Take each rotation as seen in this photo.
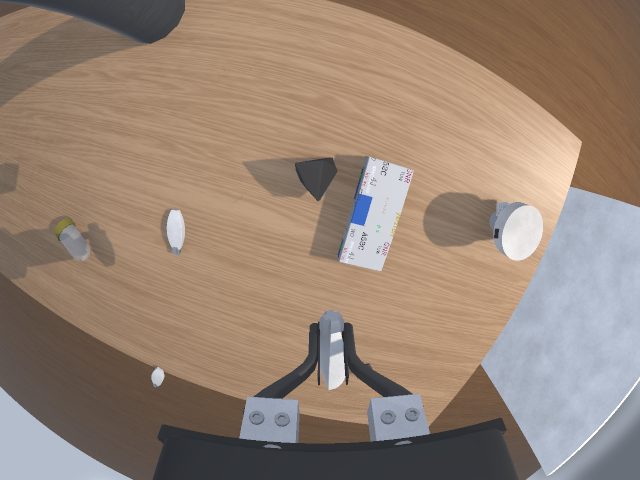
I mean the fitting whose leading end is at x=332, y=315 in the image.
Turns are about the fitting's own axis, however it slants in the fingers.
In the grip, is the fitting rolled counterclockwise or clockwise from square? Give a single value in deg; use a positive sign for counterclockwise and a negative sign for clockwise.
18
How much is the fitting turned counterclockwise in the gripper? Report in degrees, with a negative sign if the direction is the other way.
18
